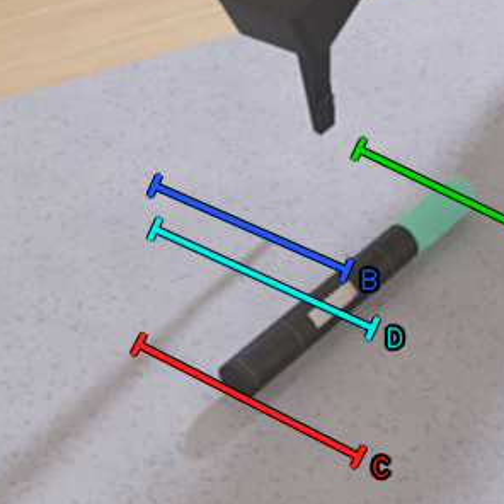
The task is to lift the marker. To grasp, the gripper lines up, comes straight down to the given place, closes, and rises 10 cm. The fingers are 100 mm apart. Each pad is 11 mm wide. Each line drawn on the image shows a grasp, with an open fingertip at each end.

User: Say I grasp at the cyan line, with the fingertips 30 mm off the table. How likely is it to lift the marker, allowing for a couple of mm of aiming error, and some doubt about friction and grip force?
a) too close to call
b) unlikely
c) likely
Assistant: b
